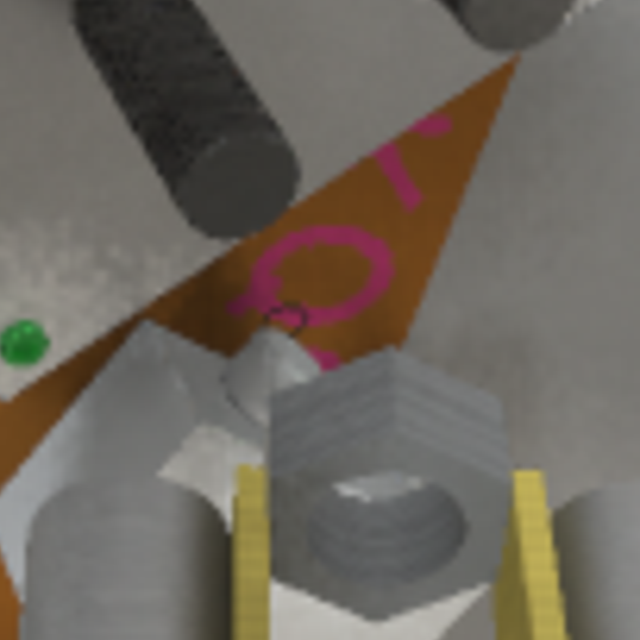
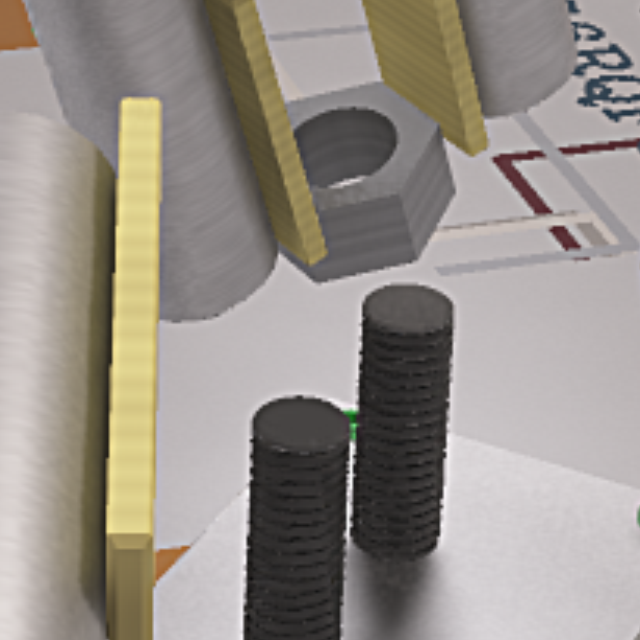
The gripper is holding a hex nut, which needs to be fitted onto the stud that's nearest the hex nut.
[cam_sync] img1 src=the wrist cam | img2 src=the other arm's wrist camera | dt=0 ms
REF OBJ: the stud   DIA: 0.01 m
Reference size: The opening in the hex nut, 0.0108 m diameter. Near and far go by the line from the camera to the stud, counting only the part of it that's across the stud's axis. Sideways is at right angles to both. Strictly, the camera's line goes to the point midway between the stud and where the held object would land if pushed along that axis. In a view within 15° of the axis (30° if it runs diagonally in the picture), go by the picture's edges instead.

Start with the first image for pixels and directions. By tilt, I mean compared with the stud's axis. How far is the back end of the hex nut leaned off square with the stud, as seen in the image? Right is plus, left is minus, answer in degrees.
-19°

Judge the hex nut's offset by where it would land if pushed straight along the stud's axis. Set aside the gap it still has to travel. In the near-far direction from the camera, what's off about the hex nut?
It's too far from the camera.

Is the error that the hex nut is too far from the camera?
Yes
